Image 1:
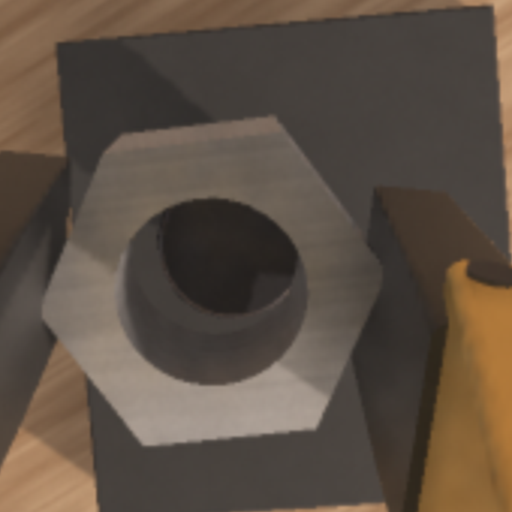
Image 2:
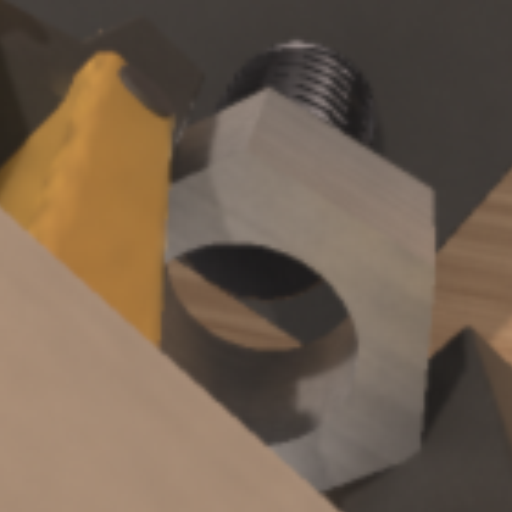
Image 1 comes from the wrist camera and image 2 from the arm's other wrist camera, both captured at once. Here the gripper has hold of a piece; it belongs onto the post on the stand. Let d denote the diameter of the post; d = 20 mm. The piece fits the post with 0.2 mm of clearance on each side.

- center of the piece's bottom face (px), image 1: [214, 253]
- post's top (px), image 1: [233, 245]
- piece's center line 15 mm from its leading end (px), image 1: [211, 287]
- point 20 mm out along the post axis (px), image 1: [234, 273]
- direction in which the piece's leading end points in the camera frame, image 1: [0.04, -0.13, 0.99]
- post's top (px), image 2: [255, 224]
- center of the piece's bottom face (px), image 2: [265, 261]
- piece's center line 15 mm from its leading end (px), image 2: [244, 336]
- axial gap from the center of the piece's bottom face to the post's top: 0.54 cm
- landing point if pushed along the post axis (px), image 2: [274, 236]
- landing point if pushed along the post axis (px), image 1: [215, 247]

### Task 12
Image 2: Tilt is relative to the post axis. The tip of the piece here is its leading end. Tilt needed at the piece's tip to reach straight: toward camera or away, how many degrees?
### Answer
Toward, 4.2°

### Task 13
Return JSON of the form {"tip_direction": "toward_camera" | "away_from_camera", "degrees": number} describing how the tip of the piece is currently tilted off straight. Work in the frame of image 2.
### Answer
{"tip_direction": "away_from_camera", "degrees": 4.2}
